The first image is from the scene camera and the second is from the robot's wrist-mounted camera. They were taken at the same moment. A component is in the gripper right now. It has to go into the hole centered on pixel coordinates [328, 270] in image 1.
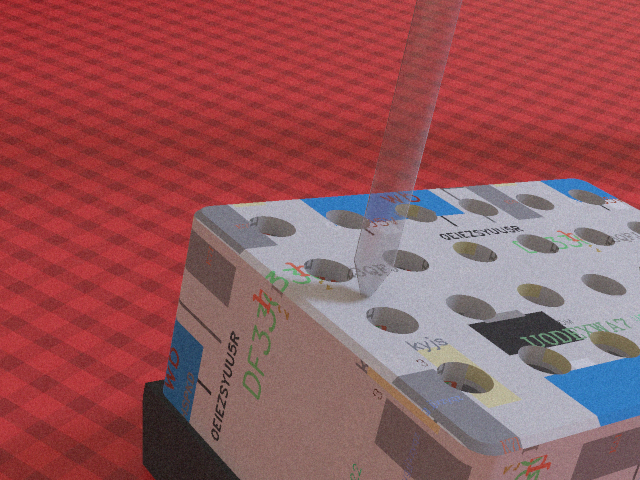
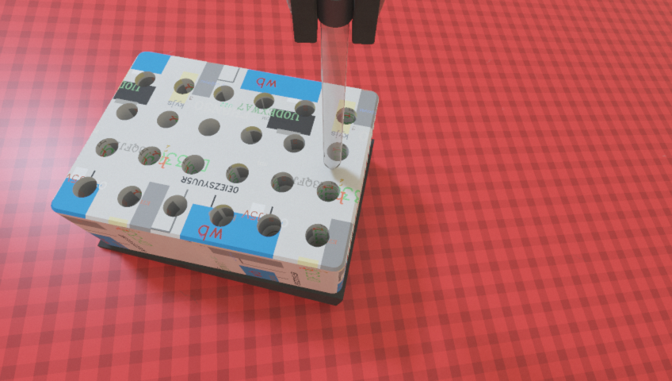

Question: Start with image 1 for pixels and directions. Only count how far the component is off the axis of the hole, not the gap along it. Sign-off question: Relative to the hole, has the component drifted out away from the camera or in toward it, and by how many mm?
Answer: In toward the camera, 9 mm
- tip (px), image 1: [365, 295]
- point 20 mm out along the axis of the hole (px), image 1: [348, 186]
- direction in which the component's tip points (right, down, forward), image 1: [-0.21, 0.90, 0.39]
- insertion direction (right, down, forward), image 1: [-0.21, 0.90, 0.39]
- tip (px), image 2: [332, 168]
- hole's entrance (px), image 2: [328, 191]
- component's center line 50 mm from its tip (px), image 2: [333, 102]
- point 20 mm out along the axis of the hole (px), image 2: [328, 170]
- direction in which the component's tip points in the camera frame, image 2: [-0.02, 0.44, 0.90]
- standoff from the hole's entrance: 0.0 cm
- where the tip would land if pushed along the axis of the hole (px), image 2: [332, 168]
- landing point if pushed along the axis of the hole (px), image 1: [365, 296]
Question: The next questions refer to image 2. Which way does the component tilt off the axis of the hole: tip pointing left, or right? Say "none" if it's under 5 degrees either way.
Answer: none
